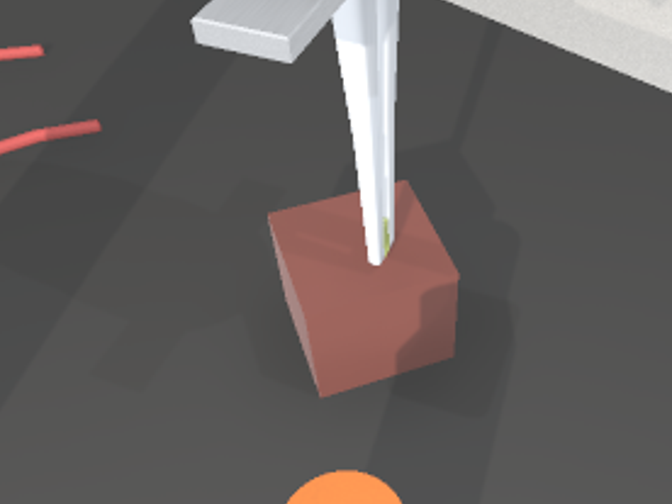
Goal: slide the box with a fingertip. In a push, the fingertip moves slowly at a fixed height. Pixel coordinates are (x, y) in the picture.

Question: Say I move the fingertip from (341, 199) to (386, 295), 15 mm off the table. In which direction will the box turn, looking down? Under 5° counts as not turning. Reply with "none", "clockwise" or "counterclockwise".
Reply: clockwise
